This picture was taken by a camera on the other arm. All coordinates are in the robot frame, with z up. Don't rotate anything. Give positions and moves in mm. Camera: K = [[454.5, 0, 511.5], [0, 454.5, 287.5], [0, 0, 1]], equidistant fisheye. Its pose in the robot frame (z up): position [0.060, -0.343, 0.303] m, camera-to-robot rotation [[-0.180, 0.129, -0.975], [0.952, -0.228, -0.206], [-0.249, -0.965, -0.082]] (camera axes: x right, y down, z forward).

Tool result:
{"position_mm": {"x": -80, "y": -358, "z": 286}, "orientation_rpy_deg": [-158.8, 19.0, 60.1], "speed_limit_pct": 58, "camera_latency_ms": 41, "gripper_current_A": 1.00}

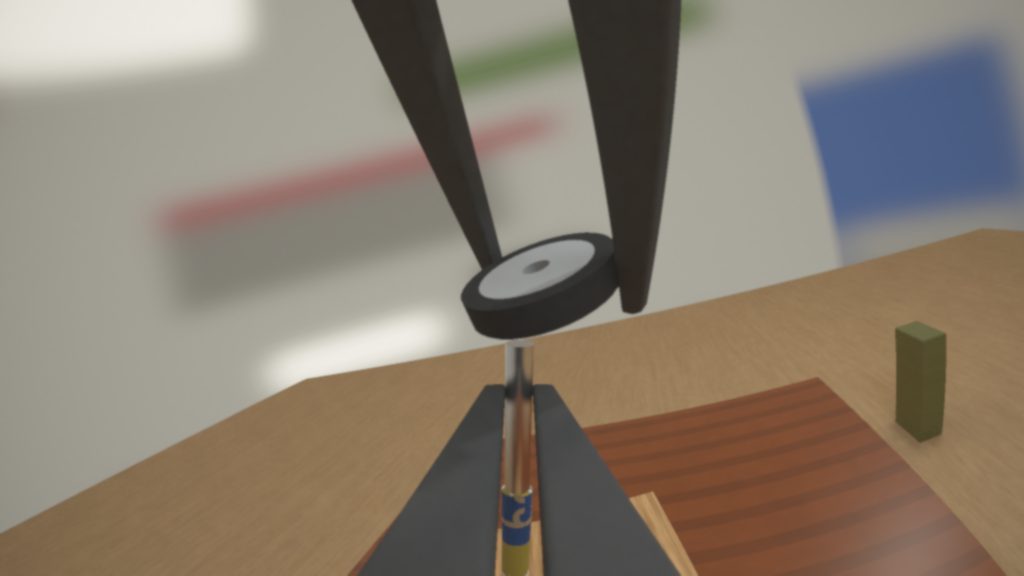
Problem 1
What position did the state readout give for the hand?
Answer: {"x": -80, "y": -358, "z": 286}

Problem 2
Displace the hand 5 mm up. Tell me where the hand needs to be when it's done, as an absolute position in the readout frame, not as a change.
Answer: {"x": -80, "y": -358, "z": 291}
